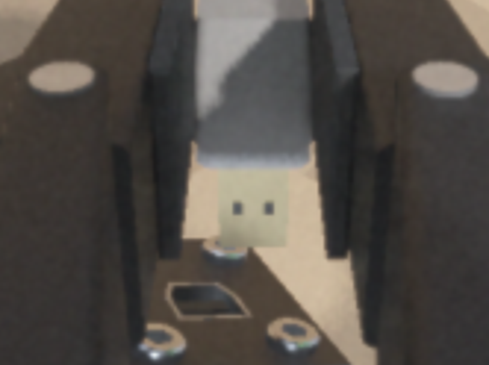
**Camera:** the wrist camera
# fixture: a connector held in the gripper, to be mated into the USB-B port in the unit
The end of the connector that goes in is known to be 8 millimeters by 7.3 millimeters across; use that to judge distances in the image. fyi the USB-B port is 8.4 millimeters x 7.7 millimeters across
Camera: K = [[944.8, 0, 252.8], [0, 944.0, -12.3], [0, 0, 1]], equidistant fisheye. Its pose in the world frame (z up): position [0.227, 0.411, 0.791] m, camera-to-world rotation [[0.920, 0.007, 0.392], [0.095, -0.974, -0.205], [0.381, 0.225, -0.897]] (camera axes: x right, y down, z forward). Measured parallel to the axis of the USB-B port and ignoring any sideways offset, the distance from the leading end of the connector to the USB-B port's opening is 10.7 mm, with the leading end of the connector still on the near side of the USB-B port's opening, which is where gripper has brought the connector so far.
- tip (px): [253, 230]
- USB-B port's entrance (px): [204, 300]
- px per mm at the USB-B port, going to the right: 8.0
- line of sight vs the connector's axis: 54°
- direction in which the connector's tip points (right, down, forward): [0.00, 0.93, 0.36]
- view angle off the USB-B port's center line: 61°
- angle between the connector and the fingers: 90°
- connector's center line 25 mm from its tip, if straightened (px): [294, 32]
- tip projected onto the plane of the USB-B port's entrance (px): [237, 305]

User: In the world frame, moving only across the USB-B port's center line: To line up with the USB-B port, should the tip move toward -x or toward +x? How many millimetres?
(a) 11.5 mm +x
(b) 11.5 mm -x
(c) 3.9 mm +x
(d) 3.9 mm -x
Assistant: d

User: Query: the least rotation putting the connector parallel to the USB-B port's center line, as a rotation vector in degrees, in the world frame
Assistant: [-7, 1, -14]

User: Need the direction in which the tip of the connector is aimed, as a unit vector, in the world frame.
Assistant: [0.15, -0.98, -0.11]

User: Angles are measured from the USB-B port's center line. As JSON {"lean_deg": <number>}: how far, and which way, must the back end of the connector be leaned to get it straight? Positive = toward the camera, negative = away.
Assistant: {"lean_deg": -12}

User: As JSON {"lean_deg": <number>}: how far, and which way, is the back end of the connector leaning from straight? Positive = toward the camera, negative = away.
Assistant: {"lean_deg": 12}

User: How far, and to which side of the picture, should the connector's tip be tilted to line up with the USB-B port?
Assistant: 10° to the left

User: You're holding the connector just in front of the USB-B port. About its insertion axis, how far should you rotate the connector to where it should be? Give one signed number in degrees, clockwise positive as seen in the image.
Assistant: -22°

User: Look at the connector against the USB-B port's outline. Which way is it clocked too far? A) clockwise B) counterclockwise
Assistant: A

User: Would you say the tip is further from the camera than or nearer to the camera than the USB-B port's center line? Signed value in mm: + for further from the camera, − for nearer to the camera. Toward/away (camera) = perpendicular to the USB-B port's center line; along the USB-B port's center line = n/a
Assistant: 0.4

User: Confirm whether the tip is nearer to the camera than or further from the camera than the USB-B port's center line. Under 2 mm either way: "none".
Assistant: none

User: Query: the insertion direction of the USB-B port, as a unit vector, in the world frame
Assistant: [-0.10, -1.00, 0.00]

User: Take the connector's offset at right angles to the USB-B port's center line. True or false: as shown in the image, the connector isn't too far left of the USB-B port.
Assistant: True

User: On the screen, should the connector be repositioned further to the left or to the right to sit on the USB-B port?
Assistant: It should be repositioned further to the left.
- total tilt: 16°
